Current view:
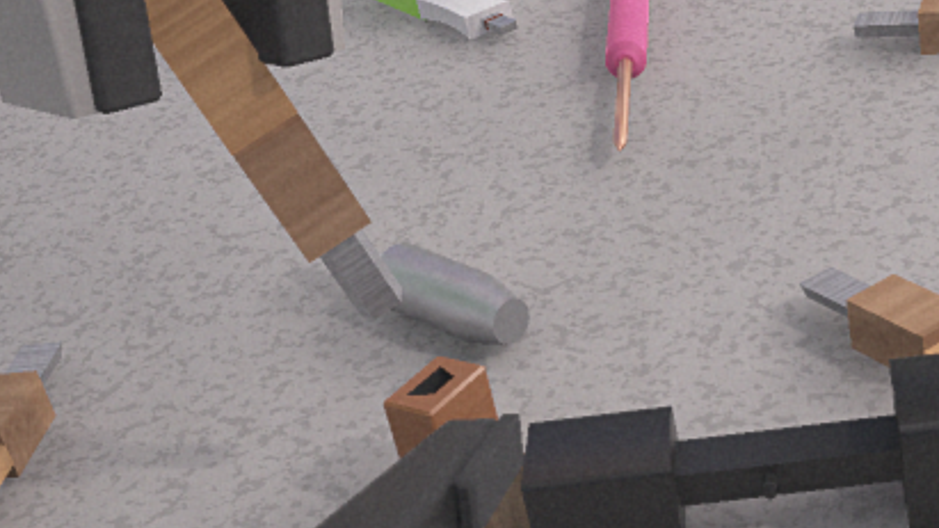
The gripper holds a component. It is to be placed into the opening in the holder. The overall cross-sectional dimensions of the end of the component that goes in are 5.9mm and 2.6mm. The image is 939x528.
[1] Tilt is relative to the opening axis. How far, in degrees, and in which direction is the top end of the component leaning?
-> 17° to the left
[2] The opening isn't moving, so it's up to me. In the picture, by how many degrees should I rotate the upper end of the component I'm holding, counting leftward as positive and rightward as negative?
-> -17°
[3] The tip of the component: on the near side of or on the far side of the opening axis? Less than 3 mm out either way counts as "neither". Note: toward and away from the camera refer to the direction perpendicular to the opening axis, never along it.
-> neither
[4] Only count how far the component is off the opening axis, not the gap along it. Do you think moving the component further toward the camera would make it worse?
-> No
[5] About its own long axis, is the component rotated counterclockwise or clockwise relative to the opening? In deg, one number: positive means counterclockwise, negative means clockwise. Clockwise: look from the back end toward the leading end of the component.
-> -34
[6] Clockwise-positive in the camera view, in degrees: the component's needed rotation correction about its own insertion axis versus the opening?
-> -34°
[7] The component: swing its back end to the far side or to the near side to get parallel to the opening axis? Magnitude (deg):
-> 0°
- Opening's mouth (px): (433, 383)
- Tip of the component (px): (385, 307)
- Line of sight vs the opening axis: 59°
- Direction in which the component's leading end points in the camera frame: [0.39, 0.68, 0.62]
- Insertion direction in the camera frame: [0.12, 0.79, 0.60]
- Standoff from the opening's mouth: 11 mm
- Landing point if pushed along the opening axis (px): (406, 381)
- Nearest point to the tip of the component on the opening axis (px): (412, 308)
